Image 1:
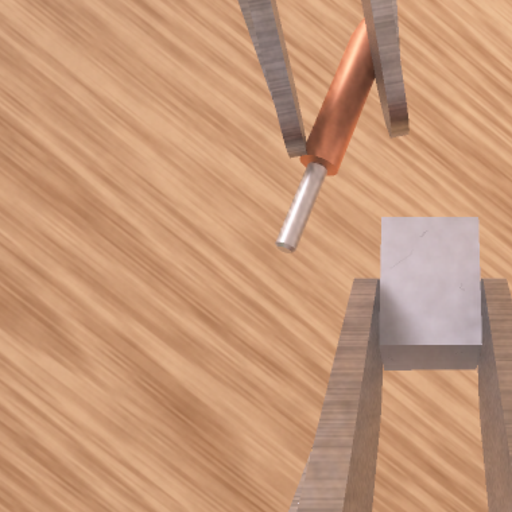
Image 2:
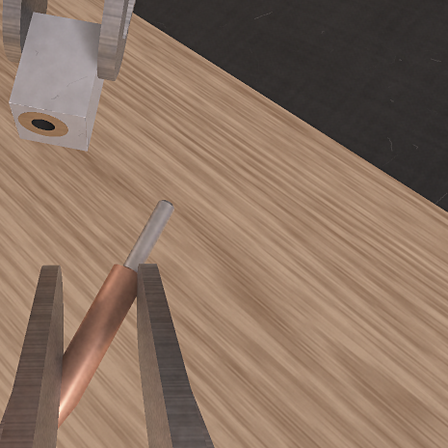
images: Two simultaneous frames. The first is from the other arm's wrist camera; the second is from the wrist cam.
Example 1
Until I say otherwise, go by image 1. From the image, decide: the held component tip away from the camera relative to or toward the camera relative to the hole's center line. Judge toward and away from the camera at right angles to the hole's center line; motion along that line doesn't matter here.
Away
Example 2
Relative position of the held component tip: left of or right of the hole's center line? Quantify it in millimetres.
26 mm left
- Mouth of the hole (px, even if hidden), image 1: [438, 233]
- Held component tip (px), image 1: [284, 249]
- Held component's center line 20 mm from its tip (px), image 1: [322, 156]
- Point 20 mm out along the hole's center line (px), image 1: [437, 122]
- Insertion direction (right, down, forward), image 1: [0.00, 0.92, -0.38]
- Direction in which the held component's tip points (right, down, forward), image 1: [-0.30, 0.88, -0.38]
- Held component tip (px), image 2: [167, 203]
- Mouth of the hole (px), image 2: [43, 124]
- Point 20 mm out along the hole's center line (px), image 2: [19, 220]
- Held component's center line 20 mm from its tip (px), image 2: [124, 280]
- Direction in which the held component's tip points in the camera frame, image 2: [0.49, -0.85, 0.21]
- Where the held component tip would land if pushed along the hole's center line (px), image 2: [171, 184]
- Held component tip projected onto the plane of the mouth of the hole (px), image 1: [282, 273]
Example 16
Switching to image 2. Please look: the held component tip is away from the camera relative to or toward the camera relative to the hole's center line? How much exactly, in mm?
17 mm away
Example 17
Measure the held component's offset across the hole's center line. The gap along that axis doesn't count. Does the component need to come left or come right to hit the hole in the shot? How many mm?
Left, 29 mm
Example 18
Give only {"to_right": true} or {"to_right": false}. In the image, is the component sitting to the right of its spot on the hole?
{"to_right": true}
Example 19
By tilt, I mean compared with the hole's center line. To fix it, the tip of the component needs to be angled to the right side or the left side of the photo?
It needs to be angled to the left side.
